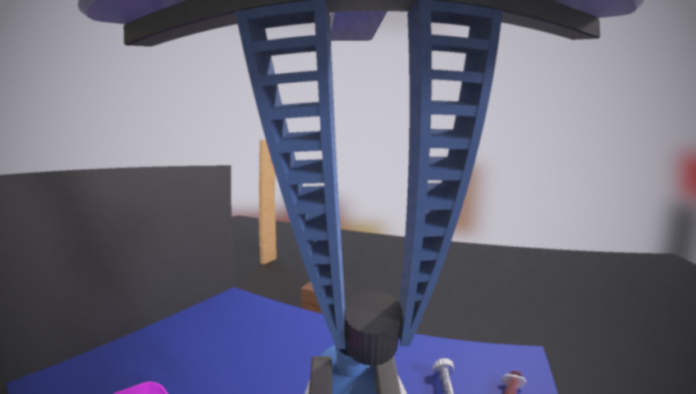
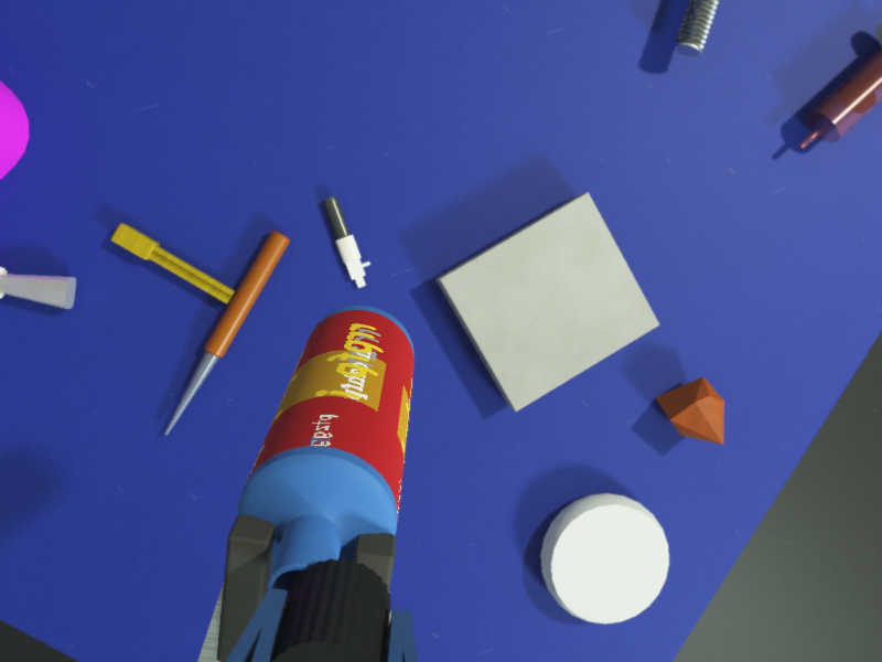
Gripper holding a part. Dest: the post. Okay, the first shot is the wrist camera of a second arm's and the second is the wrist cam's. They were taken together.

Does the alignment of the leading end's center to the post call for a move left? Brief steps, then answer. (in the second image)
Leading end at (340,599), post at (299,591)
Gap along the axis ≈ 0.2 mm
Pushed straight on, it lands at (340,599)
Its miss has a component of 42.0 px right
Scale that way ≈ 5.58 px/mm
Offset = 42.0 / 5.58 = 7.5 mm
Final answer: yes
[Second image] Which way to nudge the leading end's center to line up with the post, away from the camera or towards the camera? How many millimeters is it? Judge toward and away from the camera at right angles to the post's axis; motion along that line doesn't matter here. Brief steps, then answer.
The second image: leading end at (340,599), post at (299,591)
The first image: leading end at (372,344), post at (351,345)
Let g be the gap along the axis, d the offset away from the second image's camera, and s the offset to the right in the second image
s ≈ 7.5 mm
In the second image it looks -0.1 mm out along the axis: 0.67 g + 0.74 d - 0.03 s = -0.1
In the first image it looks -0.4 mm out along the axis: 0.57 g - 0.82 d - 0.06 s = -0.4
Solving: g = 0.1 mm, d = 0.0 mm
Final answer: 0.0 mm
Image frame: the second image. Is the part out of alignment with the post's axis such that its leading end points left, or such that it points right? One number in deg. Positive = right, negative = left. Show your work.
Leading end at (340,599)
10 mm back along its center line: (332,641)
If it were straight, that would be at (332,641)
The difference has a component of 0.0 px left
At about 5.96 px/mm, that's 0.0 / 5.96 = 0.0 mm
Its tail end leans asin(0.0 / 10) = 0° that way
Final answer: 0
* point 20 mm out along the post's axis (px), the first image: (349,309)
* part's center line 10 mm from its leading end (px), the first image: (372,328)
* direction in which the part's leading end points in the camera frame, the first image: [0.04, 0.90, 0.43]
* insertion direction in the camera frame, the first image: [0.04, 0.90, 0.43]
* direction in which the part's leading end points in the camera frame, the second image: [0.01, -0.38, 0.93]
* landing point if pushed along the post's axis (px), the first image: (372,345)
